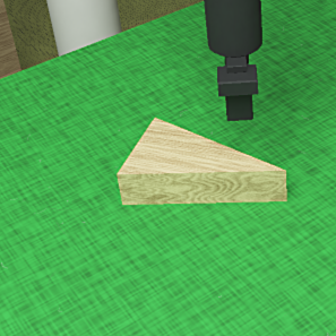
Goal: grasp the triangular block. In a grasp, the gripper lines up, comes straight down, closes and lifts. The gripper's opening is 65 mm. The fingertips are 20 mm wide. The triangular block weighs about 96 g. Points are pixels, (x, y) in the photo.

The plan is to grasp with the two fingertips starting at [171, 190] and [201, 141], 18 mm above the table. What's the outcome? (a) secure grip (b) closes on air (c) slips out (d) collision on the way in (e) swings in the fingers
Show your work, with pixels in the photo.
Way in: clear.
The fingers overlap it by 15 mm from their tips.
Width at the pads: 56 mm
Once gripped, the pads press on it about 15° from head-on.
Weight: about 96 g
Center of mass: [186, 168], 1 mm horizontally from the middle of where it's gripped
The pads can hold that.
Answer: a
